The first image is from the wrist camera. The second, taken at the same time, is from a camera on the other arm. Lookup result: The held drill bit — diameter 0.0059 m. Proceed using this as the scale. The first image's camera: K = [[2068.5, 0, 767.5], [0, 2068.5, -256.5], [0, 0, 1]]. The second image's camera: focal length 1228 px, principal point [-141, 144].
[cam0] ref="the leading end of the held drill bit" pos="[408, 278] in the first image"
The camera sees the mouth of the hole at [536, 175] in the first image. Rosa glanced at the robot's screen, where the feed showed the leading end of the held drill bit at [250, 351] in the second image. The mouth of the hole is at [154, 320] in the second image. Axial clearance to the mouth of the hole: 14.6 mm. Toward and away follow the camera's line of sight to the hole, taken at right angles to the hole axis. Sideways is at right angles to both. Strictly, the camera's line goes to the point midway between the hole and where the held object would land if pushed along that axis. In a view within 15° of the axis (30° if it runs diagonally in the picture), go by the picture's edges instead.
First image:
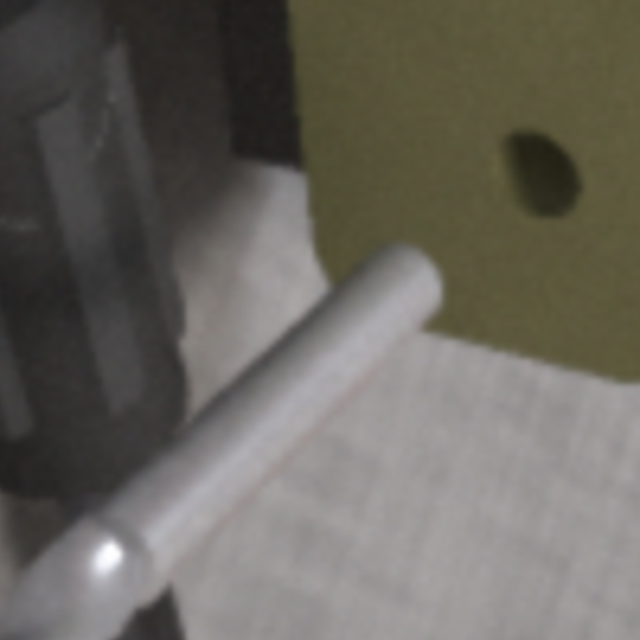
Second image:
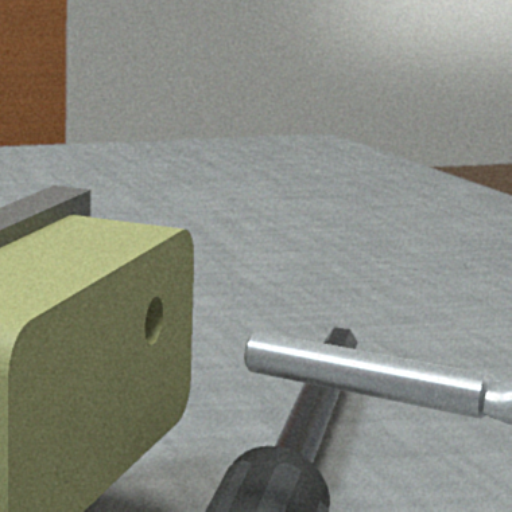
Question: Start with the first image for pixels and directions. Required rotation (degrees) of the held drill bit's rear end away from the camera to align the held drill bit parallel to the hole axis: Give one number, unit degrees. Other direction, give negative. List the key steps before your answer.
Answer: Leading end at [408, 278]
30 mm back along its center line: [122, 553]
If it were straight, that would be at [123, 581]
The difference has a component of 18.5 px toward the camera
At about 11.28 px/mm, that's 18.5 / 11.28 = 1.6 mm
Its rear end leans asin(1.6 / 30) = 3° that way, so its leading end points away from the camera
Final answer: 3

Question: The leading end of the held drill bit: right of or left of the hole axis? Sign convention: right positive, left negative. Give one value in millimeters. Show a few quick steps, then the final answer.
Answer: Leading end at [408, 278], hole at [536, 175]
Gap along the axis ≈ 14.6 mm
Pushed straight in, it lands at [511, 168]
Its miss has a component of 23.4 px left
Scale that way ≈ 13.62 px/mm
Offset = 23.4 / 13.62 = 1.7 mm
Final answer: -1.7

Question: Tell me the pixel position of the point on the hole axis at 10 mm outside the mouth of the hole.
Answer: [468, 249]

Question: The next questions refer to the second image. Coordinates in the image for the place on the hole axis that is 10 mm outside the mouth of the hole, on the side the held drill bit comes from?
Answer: [219, 331]

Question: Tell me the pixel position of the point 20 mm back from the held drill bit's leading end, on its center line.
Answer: [396, 379]

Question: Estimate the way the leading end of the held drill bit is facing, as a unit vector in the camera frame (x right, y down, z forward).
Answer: [-0.78, -0.09, 0.62]

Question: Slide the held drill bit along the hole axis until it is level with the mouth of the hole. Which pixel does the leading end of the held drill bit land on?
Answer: [153, 333]
